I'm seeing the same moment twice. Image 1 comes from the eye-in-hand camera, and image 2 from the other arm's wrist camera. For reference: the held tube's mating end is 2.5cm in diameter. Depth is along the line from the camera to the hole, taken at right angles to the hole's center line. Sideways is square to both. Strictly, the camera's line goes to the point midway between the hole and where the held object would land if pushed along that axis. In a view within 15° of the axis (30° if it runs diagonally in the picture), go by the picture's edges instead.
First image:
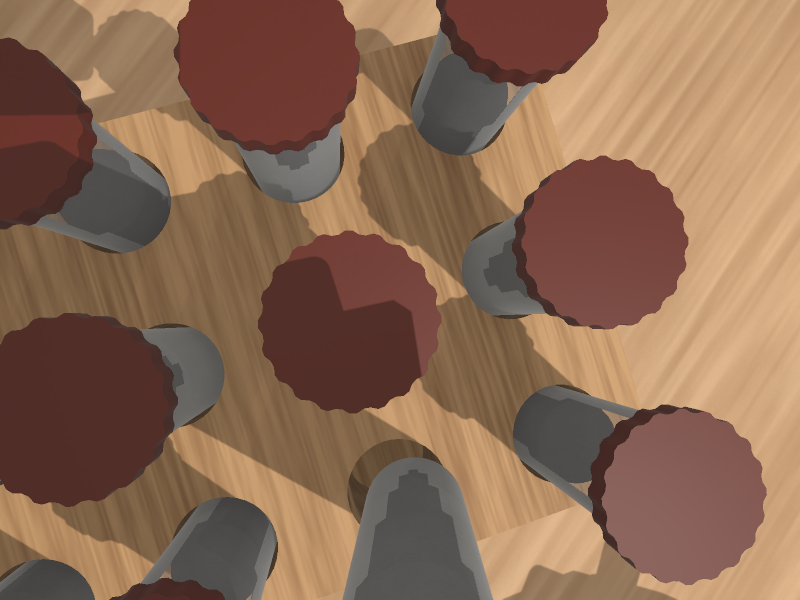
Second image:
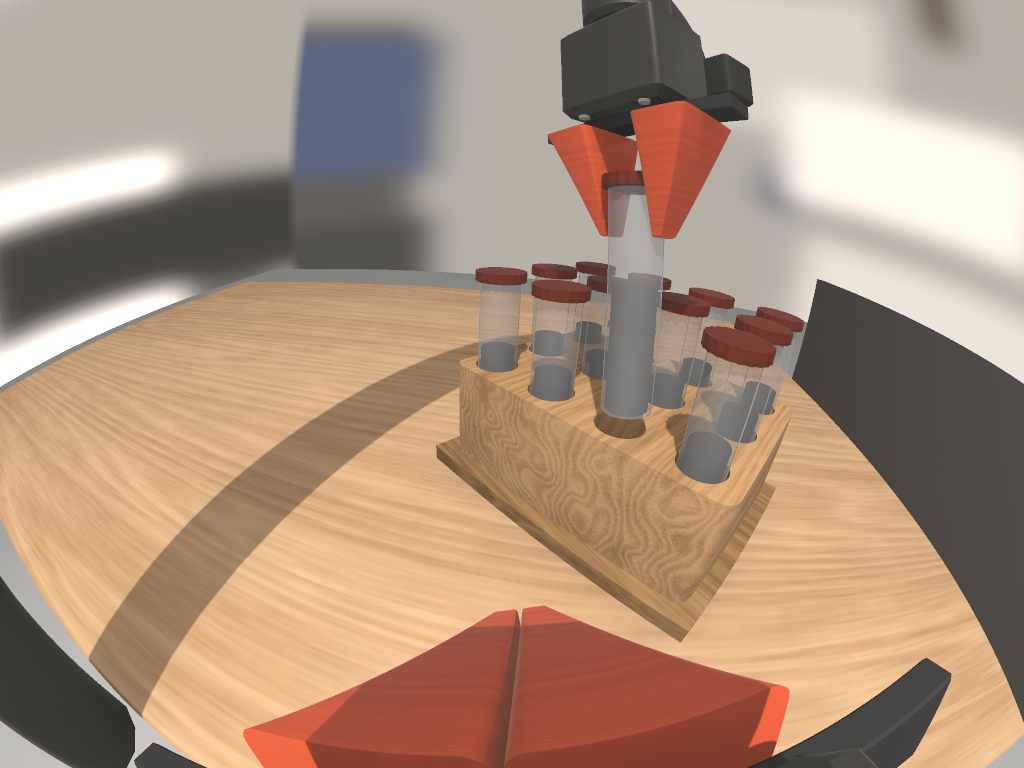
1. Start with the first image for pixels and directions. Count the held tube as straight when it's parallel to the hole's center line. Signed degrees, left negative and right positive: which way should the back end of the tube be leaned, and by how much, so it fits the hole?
+7°
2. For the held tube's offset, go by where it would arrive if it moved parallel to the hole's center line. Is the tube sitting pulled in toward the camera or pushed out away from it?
Pushed out away from the camera, 2.4 mm.
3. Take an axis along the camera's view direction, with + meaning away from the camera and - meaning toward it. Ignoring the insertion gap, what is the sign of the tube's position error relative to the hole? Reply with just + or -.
+
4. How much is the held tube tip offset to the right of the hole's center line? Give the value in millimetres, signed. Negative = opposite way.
2.5
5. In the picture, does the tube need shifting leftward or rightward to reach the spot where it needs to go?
It needs shifting leftward.
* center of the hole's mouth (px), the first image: [398, 490]
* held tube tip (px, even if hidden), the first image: [414, 505]
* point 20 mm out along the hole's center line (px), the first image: [406, 513]
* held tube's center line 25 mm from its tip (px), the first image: [415, 543]
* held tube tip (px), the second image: [625, 410]
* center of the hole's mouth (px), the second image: [620, 424]
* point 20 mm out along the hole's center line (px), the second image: [627, 388]
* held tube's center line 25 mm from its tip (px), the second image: [630, 361]
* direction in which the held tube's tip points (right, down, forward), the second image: [0.01, 0.94, 0.33]
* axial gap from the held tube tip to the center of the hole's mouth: 9.8 mm
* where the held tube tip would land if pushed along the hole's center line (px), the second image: [621, 427]
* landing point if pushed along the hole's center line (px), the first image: [410, 494]
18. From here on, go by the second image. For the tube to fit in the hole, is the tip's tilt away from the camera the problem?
No
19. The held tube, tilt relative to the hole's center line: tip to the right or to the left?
right
